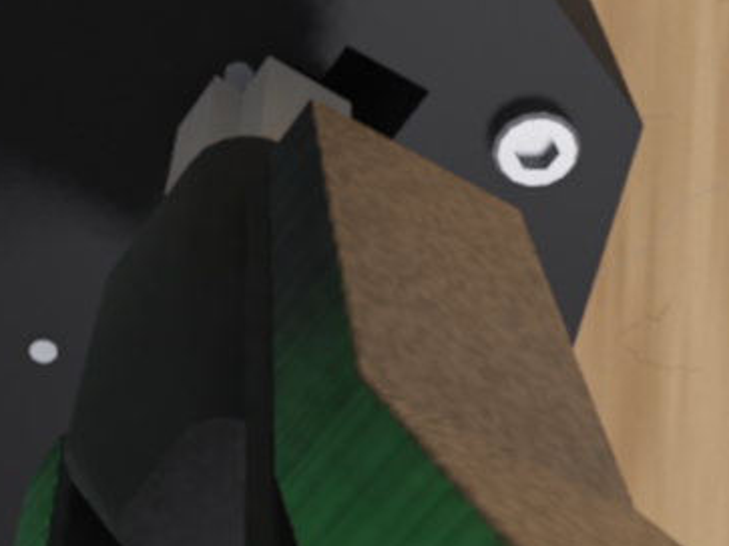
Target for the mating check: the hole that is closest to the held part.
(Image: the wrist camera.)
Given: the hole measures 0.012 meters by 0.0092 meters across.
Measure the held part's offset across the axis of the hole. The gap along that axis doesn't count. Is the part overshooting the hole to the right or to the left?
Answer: left
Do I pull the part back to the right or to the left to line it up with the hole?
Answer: right
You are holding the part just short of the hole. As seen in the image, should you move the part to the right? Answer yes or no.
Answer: Yes
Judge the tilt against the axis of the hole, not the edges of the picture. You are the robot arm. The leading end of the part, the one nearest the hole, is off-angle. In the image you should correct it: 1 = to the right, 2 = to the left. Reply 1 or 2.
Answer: 2
